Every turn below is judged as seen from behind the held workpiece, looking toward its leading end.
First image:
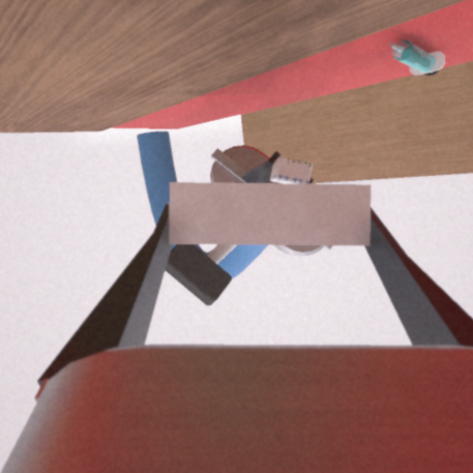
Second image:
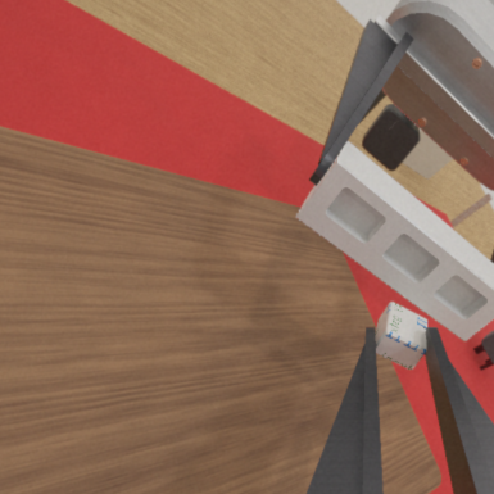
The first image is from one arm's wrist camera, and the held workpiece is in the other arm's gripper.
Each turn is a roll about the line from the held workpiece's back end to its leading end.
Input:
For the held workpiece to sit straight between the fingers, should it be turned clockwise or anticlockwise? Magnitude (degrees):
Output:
Anticlockwise, 27 degrees
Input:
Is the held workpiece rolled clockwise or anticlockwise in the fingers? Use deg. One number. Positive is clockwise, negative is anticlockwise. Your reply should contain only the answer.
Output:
+27
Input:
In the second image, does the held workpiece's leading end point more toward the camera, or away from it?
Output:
Away
